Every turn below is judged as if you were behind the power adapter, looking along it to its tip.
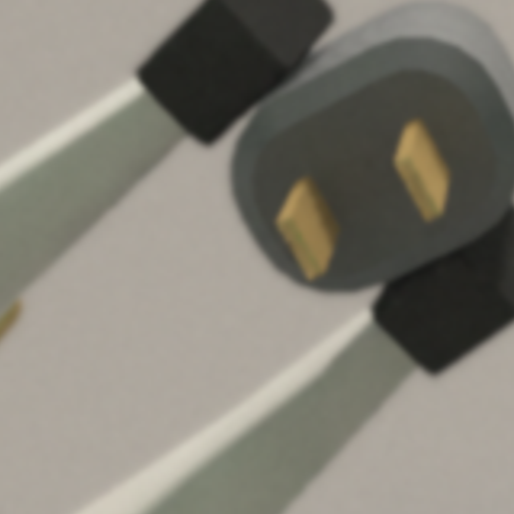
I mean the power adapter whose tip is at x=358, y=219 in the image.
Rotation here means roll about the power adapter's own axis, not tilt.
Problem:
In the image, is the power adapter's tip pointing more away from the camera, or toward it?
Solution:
Toward
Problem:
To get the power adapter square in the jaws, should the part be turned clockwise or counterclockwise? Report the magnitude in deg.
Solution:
Clockwise, 15°
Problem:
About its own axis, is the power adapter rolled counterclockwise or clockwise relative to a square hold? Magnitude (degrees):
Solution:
Counterclockwise, 15°
